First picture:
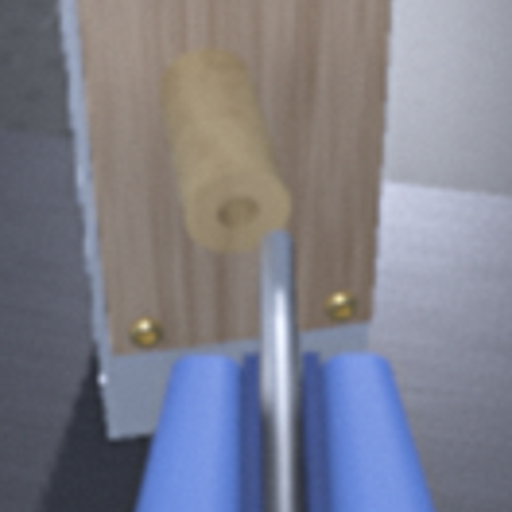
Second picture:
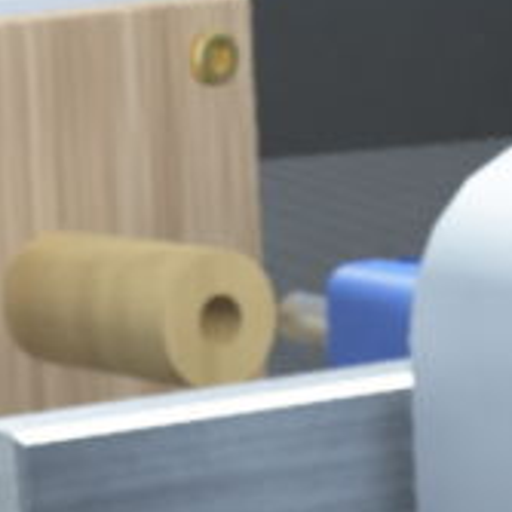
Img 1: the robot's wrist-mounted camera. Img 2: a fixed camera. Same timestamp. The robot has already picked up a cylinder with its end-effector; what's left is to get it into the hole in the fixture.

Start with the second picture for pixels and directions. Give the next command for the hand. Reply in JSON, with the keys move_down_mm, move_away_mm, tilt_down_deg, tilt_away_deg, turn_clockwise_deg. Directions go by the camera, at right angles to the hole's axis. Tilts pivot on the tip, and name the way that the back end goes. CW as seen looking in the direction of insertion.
{"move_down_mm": 1.4, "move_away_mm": -2.9, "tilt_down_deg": -2, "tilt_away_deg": 10, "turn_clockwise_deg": 0}
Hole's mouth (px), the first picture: (238, 212)
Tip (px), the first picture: (276, 244)
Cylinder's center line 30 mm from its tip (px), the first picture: (281, 449)
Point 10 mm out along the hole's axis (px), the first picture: (253, 270)
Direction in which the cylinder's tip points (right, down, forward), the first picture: [-0.01, -0.50, 0.87]
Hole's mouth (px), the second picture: (220, 321)
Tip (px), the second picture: (296, 316)
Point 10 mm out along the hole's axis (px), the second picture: (291, 331)
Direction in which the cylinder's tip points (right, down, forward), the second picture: [-0.44, -0.22, 0.87]
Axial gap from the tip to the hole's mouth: 6.9 mm
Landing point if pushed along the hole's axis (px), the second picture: (247, 309)
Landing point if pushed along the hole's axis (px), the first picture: (264, 205)
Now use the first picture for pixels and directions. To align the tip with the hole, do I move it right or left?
Left
